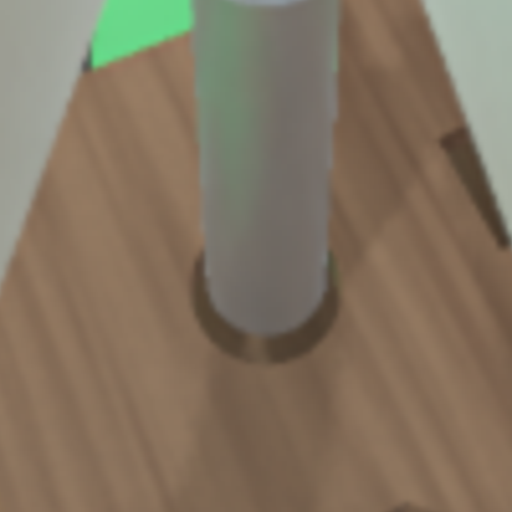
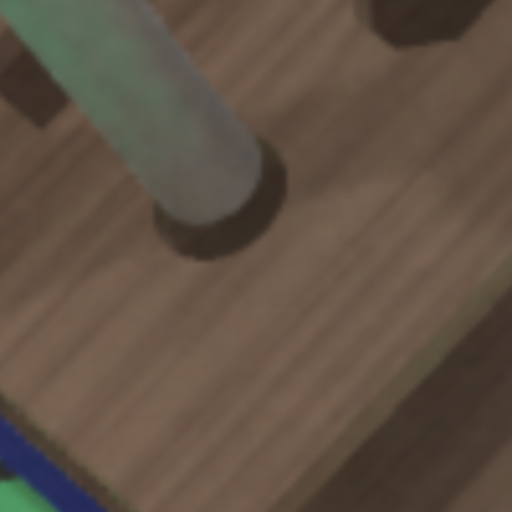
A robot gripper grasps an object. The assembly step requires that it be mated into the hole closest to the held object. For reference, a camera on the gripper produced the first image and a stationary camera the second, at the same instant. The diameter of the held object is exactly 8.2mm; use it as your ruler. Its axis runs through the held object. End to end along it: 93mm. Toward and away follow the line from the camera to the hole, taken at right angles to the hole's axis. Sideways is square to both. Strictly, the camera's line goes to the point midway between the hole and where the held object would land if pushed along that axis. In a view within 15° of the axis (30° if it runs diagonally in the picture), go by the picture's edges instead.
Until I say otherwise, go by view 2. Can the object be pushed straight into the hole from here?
Yes. It's lined up and straight, so guide it straight in.

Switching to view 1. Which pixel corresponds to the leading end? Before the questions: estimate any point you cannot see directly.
(265, 279)

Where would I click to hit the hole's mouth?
(265, 286)

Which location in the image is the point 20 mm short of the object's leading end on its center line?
(265, 136)

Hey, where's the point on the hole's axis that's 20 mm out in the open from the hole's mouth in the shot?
(266, 146)

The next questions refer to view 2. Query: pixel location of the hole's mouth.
(219, 195)

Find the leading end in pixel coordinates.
(213, 179)

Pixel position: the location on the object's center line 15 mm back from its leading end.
(128, 75)

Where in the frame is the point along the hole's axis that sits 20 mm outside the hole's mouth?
(106, 55)

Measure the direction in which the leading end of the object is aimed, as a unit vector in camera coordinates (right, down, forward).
[0.37, 0.43, 0.82]

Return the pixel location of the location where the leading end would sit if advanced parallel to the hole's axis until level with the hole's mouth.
(224, 193)

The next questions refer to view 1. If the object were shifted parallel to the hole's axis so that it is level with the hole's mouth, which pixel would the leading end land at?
(265, 292)
